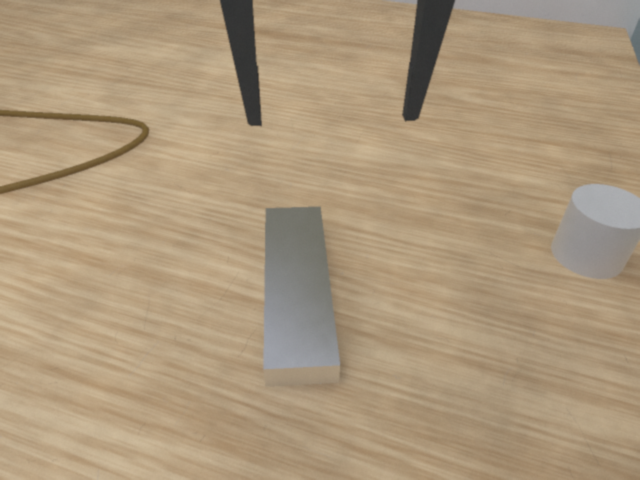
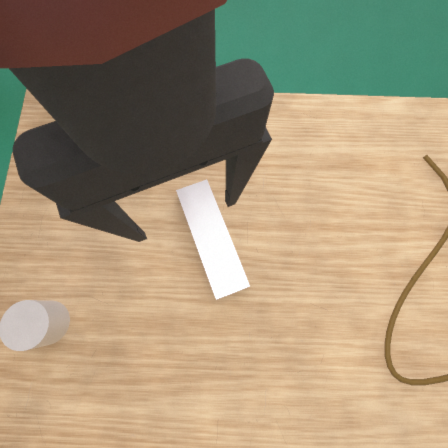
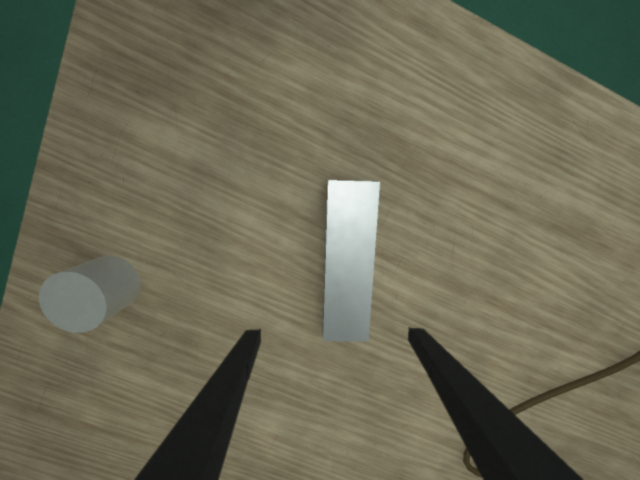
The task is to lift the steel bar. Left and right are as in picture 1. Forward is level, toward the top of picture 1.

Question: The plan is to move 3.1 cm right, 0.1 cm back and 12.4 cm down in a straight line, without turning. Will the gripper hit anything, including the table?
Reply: Yes
